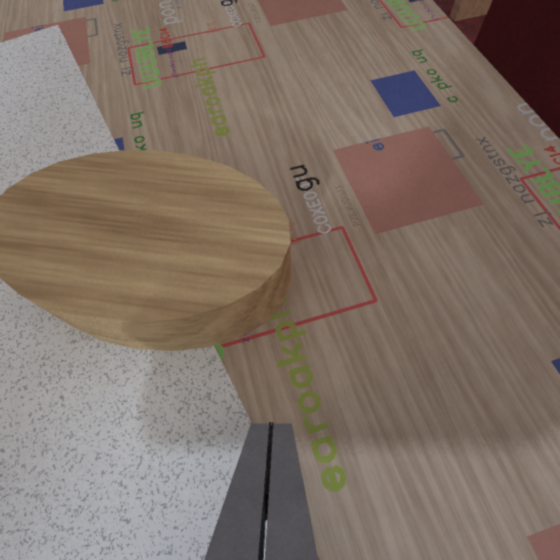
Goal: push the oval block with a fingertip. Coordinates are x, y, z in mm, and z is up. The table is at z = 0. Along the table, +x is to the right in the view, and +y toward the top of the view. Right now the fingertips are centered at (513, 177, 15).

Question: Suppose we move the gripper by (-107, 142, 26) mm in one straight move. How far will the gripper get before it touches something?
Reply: About 43 mm

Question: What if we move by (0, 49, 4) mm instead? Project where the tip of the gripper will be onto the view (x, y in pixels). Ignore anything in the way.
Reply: (272, 305)

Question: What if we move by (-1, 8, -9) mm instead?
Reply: (269, 412)
